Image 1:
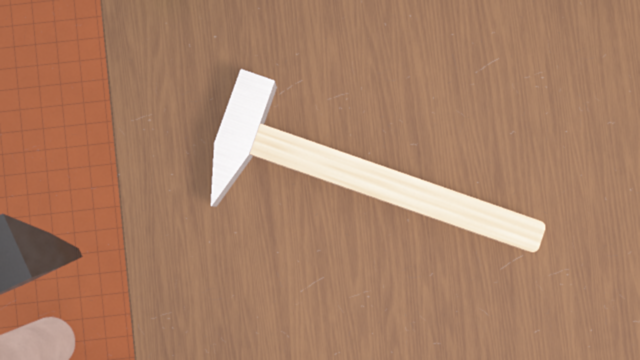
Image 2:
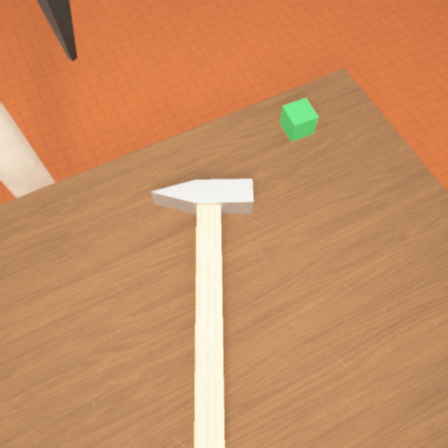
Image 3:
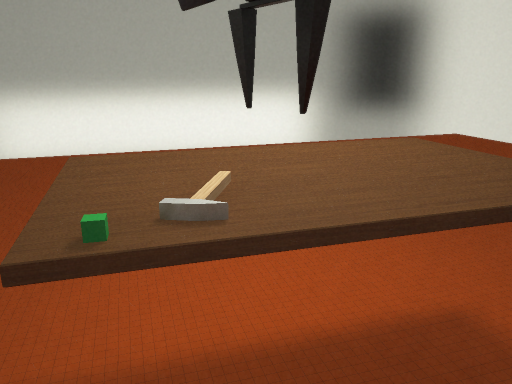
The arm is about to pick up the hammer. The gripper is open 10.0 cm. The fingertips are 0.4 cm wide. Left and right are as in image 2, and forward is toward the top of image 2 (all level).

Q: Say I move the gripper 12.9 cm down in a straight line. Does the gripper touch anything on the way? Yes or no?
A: No
